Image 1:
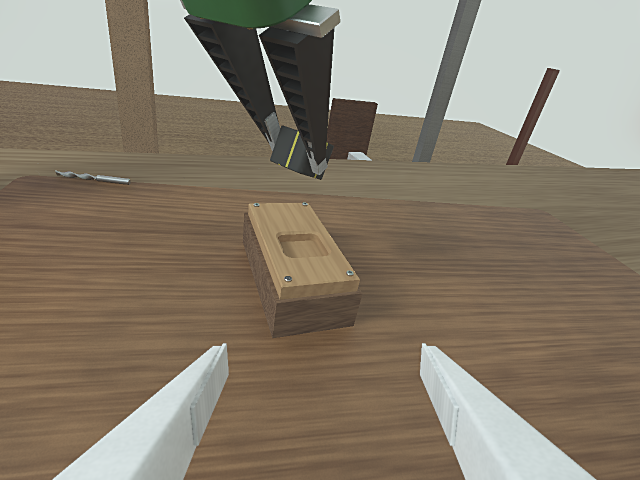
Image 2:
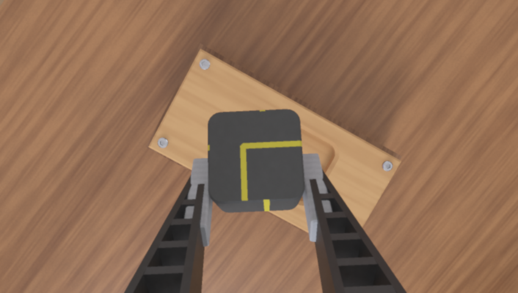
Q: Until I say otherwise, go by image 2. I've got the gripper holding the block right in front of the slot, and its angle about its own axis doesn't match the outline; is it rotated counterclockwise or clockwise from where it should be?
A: It's rotated 31° counterclockwise from where it should be.
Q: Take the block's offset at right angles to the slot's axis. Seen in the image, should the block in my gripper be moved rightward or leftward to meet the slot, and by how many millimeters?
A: Rightward, 19.3 mm
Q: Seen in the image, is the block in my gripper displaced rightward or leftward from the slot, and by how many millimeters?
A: Leftward, 19.3 mm
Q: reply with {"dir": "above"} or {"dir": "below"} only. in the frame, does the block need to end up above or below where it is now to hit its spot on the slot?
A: {"dir": "below"}
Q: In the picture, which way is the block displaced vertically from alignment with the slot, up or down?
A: Up
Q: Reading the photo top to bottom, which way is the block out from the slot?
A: Toward the top
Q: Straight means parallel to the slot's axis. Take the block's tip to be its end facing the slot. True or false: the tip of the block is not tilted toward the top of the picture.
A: True
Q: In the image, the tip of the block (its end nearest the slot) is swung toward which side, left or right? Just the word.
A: right
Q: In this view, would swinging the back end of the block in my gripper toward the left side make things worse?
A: Yes
